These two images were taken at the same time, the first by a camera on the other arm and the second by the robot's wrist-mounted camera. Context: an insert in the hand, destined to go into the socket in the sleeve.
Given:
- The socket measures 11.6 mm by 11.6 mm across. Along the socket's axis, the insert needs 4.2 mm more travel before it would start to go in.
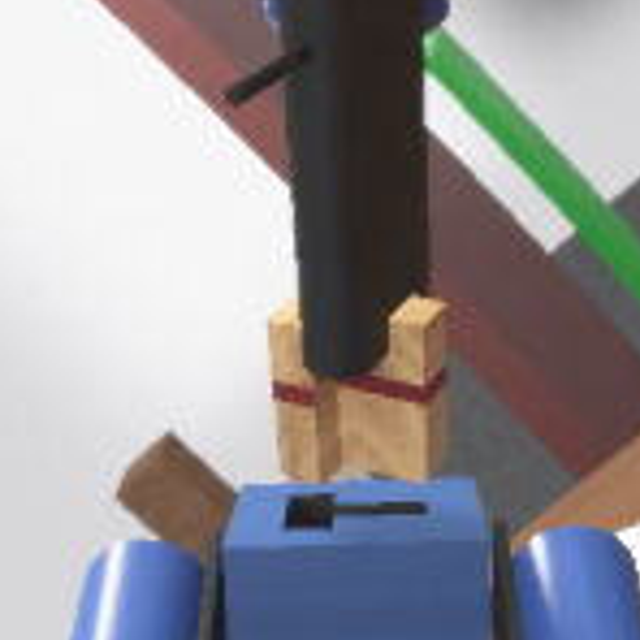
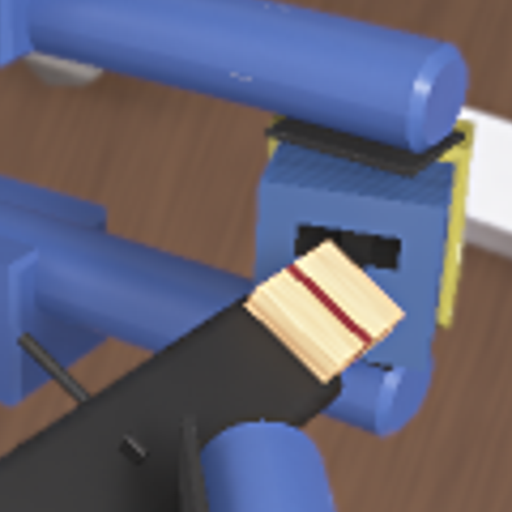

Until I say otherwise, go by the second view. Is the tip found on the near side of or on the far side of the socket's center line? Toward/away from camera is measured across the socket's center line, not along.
Far side
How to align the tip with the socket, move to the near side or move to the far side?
Near side
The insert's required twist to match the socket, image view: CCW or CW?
CCW
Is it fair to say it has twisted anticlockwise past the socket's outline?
No
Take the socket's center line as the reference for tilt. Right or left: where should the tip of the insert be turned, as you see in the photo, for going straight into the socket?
left
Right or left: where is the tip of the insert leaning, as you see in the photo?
right
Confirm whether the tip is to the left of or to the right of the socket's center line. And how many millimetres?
Right, 0.9 mm
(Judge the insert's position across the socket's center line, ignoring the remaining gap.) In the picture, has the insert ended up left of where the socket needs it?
No
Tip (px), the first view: (374, 457)
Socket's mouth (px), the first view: (356, 509)
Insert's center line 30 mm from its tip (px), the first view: (358, 113)
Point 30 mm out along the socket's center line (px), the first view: (345, 141)
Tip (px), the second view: (342, 308)
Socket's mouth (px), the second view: (344, 277)
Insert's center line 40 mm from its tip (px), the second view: (122, 469)
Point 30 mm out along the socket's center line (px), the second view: (295, 419)
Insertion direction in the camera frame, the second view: [0.31, -0.58, 0.75]
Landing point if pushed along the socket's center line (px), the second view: (348, 291)
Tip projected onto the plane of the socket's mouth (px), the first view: (376, 507)
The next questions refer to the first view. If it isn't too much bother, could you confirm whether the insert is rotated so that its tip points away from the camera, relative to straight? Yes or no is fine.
Yes
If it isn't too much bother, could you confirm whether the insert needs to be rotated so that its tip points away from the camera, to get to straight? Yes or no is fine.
No
